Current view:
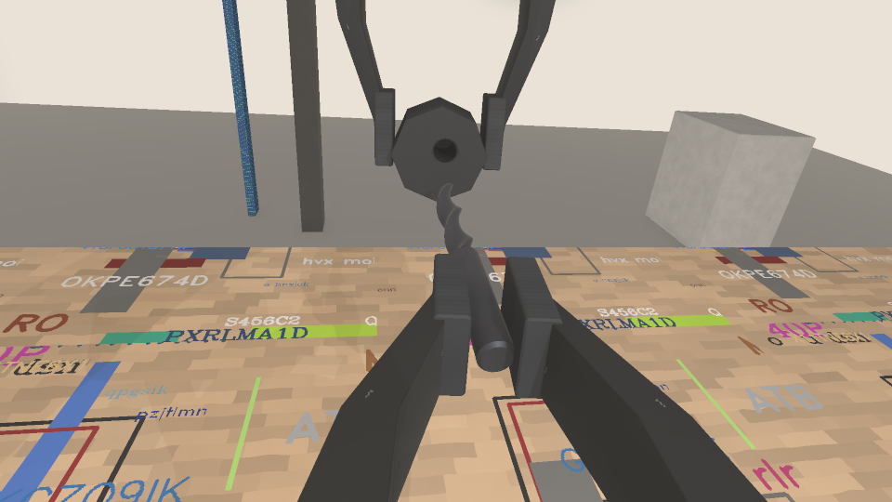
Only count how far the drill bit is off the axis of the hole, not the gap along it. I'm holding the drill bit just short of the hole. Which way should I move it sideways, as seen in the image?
Right.
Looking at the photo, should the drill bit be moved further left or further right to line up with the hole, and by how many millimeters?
Further right, 3.8 mm
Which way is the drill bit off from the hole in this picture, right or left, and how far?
Left, 3.8 mm
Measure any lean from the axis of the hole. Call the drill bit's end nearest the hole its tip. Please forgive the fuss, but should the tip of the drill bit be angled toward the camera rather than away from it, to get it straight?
No
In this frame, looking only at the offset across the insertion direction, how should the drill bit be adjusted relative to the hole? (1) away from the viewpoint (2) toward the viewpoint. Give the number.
2
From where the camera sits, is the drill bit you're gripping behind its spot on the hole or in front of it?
Behind
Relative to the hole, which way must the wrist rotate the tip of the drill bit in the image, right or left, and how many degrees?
Right, 4 degrees
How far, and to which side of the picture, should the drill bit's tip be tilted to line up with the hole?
4° to the right
